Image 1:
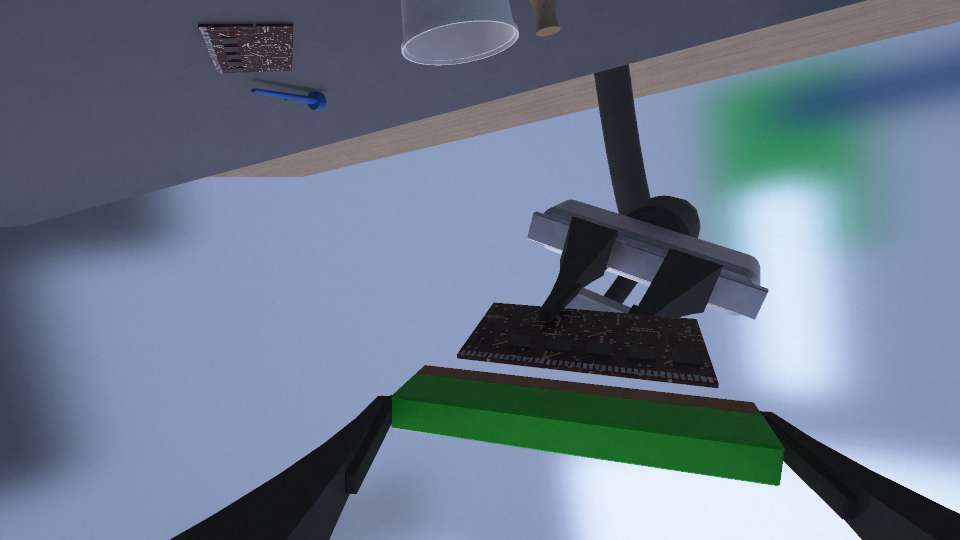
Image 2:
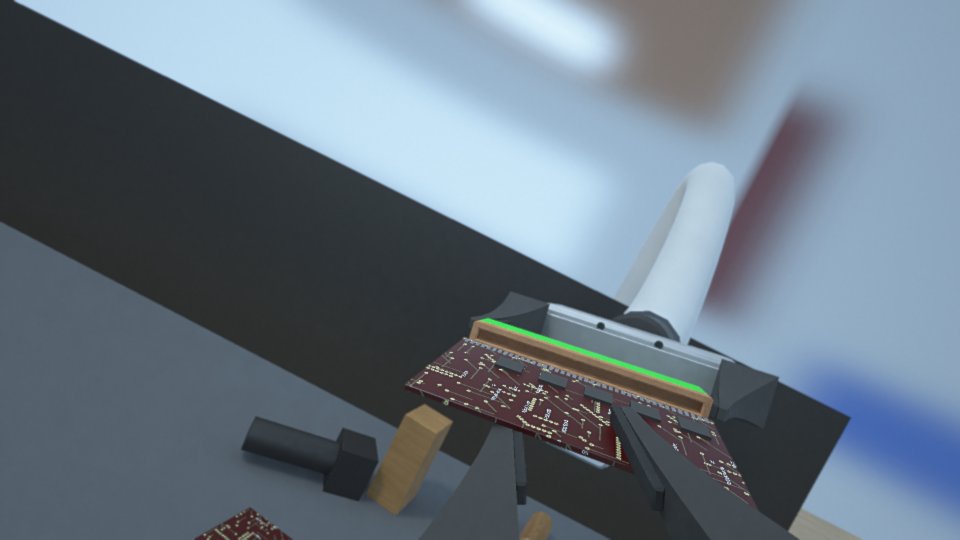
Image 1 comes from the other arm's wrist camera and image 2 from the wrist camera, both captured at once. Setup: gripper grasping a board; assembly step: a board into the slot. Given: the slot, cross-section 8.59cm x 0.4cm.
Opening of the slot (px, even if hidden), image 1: [574, 397]
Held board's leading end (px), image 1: [578, 370]
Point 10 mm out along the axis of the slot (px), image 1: [577, 384]
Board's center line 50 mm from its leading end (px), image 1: [589, 314]
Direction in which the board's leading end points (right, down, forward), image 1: [-0.27, 0.29, -0.92]
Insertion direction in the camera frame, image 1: [-0.26, 0.15, -0.95]
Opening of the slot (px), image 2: [583, 369]
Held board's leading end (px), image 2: [580, 378]
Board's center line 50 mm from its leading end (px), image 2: [568, 442]
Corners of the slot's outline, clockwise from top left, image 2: [478, 329], [703, 403], [700, 414], [476, 338]
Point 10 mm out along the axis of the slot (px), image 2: [583, 373]
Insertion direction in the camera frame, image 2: [0.23, 0.05, 0.97]
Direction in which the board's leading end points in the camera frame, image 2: [0.25, -0.09, 0.96]
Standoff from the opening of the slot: 22.2 mm
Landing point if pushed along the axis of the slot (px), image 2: [582, 369]
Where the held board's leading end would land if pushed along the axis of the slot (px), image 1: [573, 397]
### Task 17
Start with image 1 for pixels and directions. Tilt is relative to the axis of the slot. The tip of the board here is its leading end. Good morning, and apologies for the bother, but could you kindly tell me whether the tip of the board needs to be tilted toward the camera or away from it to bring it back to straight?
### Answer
Toward
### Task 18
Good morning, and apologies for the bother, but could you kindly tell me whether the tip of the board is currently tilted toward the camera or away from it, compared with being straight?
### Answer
Away
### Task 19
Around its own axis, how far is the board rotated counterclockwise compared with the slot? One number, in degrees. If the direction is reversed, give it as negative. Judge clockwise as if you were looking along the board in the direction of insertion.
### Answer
0
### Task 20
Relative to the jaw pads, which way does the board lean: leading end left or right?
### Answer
Right
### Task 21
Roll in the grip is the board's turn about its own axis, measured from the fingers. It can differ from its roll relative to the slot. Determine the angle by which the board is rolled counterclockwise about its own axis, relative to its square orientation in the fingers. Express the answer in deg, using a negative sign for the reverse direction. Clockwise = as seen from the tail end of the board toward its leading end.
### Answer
-14
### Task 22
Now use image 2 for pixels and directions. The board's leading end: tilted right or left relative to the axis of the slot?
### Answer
Right
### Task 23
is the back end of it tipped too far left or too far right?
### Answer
left
